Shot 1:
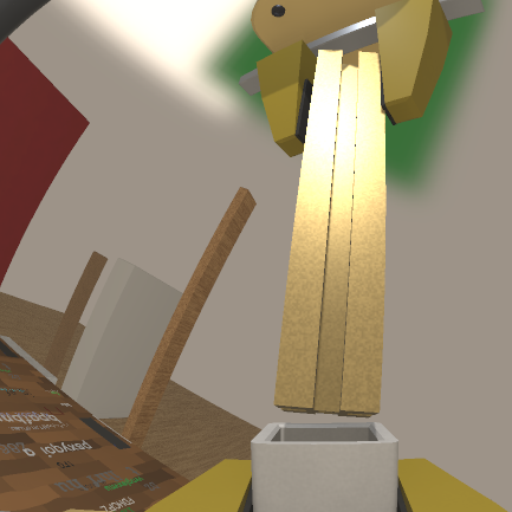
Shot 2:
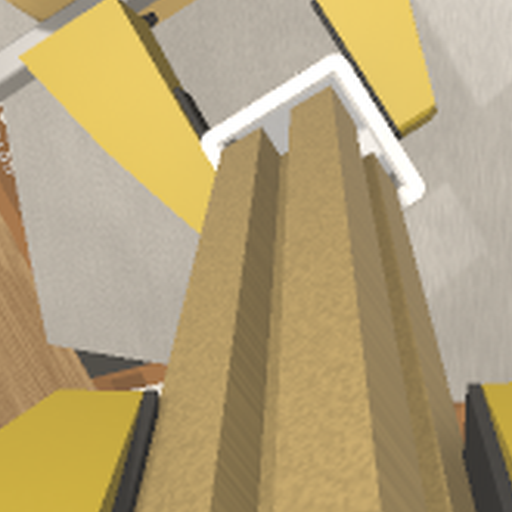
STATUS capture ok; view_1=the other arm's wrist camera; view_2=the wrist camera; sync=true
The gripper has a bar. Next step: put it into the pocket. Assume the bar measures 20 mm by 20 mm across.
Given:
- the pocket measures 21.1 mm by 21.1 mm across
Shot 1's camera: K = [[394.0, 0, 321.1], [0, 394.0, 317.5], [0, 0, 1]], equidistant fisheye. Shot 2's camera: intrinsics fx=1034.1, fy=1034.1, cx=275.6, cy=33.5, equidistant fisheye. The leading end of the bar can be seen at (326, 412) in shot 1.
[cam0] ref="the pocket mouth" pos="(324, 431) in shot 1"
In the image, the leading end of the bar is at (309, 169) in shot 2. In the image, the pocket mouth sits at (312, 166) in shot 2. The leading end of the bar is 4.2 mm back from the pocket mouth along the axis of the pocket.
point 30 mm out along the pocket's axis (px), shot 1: (323, 292)
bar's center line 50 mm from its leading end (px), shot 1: (341, 208)
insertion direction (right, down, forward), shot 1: [0.01, 0.99, -0.13]
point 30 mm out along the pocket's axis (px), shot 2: (310, 193)
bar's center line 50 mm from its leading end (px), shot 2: (313, 309)
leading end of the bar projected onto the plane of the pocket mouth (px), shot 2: (310, 166)
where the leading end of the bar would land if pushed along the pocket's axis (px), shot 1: (326, 432)

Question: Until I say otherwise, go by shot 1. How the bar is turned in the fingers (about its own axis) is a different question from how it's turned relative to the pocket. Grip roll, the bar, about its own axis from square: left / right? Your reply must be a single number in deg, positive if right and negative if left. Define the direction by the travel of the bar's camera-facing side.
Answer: 30.4

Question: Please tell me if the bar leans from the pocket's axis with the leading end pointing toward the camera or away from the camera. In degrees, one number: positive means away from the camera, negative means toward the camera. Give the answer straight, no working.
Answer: -10.1

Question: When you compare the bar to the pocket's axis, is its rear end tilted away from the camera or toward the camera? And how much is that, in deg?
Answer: away, 10.1°

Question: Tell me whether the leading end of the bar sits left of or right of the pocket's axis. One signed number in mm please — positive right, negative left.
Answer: 0.4

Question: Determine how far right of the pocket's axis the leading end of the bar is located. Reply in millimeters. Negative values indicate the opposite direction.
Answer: 0.4

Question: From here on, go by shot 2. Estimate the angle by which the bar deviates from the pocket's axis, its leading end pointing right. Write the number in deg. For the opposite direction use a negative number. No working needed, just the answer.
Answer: -1.3
